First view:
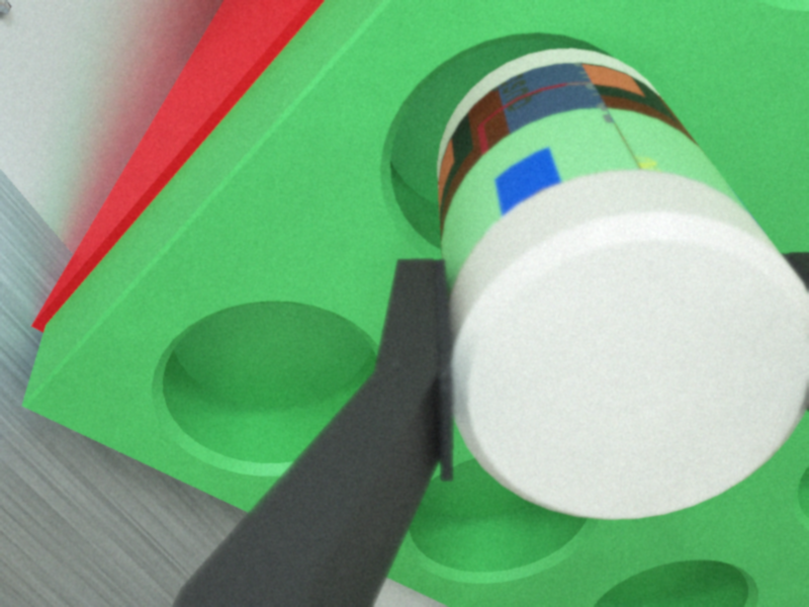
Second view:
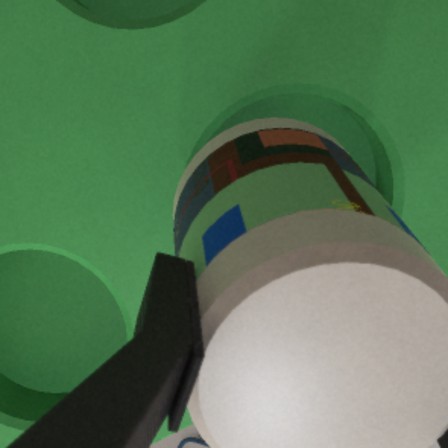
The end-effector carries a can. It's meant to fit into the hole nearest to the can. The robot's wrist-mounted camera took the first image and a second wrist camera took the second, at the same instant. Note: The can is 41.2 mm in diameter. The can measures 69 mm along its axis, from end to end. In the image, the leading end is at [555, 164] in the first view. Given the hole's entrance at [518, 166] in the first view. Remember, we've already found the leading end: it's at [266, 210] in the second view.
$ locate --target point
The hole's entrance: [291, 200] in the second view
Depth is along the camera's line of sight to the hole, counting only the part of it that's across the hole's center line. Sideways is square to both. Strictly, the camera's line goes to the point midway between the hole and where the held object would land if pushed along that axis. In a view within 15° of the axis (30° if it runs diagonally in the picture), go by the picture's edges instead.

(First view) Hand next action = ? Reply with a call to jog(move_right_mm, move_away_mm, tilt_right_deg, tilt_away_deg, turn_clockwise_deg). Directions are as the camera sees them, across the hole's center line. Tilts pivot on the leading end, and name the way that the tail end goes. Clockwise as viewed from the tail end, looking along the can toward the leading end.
jog(-6.0, 0.5, 2, 11, 0)
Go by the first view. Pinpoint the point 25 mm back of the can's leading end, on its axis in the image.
[576, 224]
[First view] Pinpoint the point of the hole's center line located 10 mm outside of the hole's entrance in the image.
[530, 195]
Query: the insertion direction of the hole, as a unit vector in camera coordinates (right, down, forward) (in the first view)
[-0.11, -0.61, 0.78]
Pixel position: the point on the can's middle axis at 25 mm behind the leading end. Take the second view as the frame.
[283, 256]
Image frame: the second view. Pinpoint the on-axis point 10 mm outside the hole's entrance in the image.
[296, 208]
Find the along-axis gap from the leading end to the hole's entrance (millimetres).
5
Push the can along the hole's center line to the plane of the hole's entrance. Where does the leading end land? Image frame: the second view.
[264, 206]
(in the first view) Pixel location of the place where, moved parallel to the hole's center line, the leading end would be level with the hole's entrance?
[548, 150]
